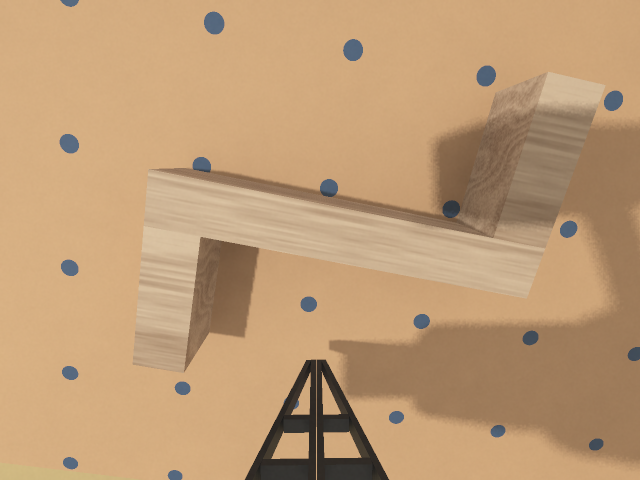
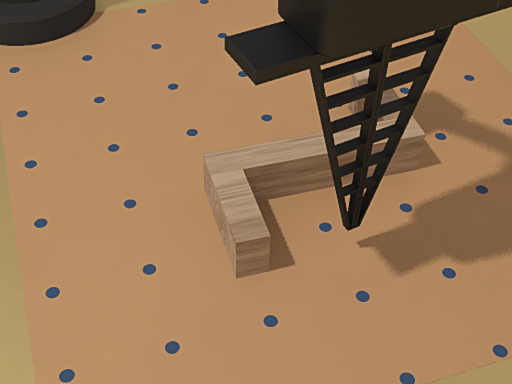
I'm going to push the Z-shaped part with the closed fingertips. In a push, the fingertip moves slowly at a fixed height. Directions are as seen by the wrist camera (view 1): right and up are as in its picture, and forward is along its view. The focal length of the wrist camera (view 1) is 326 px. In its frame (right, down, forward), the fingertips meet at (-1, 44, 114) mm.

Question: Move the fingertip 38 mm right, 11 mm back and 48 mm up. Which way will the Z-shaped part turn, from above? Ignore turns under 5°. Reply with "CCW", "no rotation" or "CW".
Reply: CCW

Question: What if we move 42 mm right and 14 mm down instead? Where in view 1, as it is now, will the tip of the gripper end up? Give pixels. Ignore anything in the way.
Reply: (436, 405)

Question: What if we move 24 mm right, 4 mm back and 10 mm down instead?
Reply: (385, 399)
